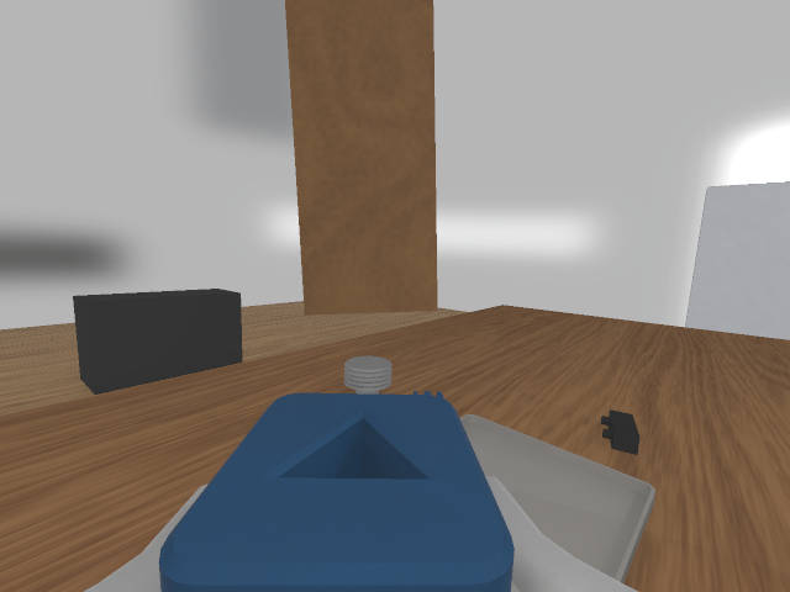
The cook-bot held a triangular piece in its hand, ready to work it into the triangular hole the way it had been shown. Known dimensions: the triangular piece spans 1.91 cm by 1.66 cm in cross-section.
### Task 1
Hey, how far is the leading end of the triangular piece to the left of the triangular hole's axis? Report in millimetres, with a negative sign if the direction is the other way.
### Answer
-2.0
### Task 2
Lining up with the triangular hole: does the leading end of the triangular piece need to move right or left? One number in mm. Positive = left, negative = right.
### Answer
2.0
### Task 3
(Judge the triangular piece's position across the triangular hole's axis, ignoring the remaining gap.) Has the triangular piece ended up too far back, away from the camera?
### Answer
Yes
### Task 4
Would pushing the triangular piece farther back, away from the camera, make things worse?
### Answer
Yes
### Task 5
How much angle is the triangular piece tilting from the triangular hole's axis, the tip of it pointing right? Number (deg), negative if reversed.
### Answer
3
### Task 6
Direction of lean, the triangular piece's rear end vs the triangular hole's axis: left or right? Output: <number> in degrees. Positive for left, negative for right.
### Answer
3
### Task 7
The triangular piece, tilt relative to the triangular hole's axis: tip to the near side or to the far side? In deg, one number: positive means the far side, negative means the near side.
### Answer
-1
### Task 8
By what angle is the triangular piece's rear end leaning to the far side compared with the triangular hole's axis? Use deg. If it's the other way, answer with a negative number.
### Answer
1
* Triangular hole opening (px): (357, 449)
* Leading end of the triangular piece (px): (373, 307)
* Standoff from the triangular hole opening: 20.5 mm
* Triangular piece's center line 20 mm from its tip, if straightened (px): (375, 177)
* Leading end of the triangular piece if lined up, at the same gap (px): (359, 314)
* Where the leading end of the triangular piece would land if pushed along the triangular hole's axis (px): (370, 428)
